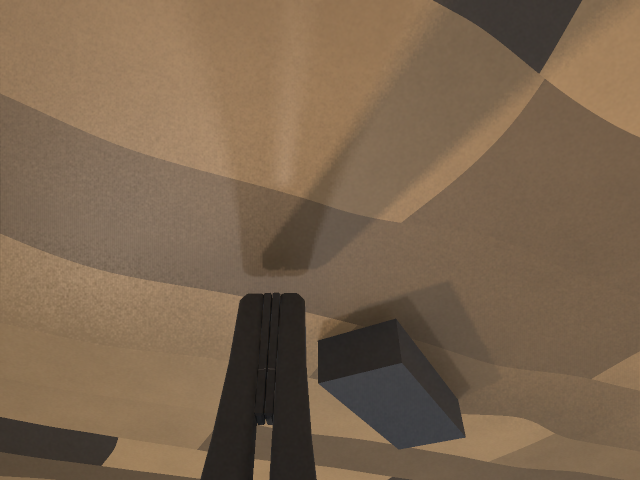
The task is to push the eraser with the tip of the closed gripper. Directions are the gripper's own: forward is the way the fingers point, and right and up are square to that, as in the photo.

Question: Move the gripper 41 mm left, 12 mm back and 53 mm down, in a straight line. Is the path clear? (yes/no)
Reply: yes

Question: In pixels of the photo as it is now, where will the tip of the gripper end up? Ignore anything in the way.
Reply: (139, 445)

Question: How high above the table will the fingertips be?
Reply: 17 mm

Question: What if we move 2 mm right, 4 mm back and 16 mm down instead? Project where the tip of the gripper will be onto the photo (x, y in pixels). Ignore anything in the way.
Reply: (285, 353)
